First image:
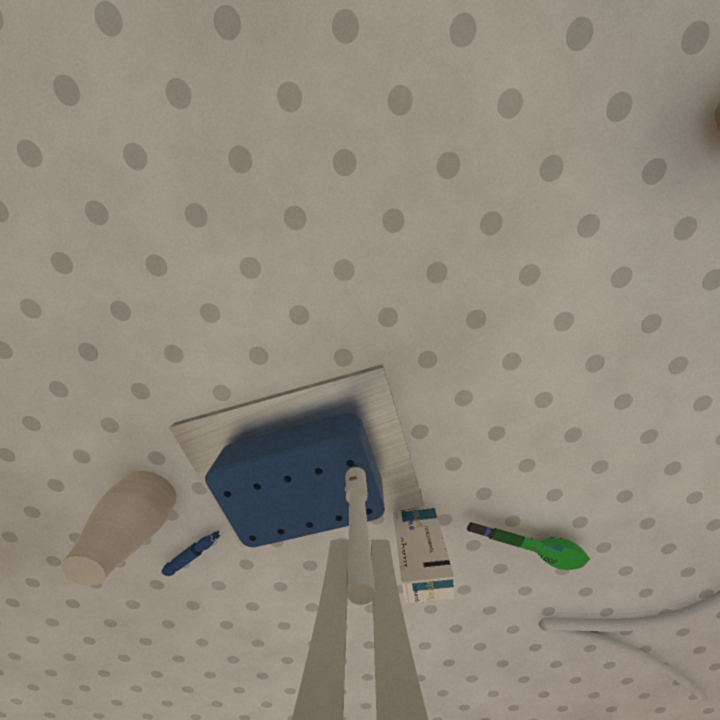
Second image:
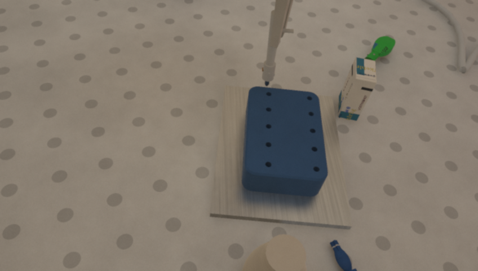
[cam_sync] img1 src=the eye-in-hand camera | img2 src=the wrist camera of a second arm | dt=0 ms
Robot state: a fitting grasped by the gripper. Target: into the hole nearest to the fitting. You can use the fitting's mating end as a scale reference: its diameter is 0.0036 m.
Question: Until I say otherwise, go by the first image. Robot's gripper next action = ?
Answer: Swing the fitting's rear end 3° left and 3° farther from the camera, pivoting on its tip. Shift the fitting 2.3 mm left and 3.5 mm farther from the camera. Then guide it straight in.

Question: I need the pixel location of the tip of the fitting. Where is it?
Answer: (355, 465)

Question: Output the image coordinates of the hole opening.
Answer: (350, 463)

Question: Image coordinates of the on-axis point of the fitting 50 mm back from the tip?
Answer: (360, 564)

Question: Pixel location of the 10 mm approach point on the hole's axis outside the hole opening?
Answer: (349, 477)

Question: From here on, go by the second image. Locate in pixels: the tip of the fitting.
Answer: (266, 85)

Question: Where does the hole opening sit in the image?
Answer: (268, 94)

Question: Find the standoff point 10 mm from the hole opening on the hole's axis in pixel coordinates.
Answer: (270, 84)

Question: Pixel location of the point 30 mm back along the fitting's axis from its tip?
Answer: (271, 52)

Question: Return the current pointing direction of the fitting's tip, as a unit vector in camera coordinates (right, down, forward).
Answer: [-0.06, 0.67, 0.74]

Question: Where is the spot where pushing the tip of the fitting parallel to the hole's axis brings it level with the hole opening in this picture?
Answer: (265, 90)

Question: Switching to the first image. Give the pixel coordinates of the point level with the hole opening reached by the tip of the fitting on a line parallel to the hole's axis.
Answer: (355, 457)
